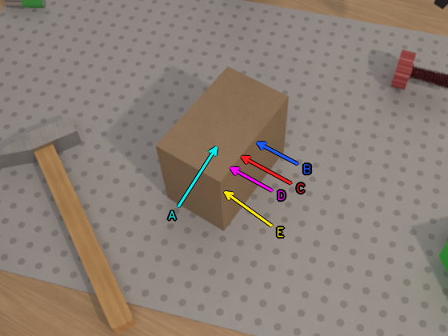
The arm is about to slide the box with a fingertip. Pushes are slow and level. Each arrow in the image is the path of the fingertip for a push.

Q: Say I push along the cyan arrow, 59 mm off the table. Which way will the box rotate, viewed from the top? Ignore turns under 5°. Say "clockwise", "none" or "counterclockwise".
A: none
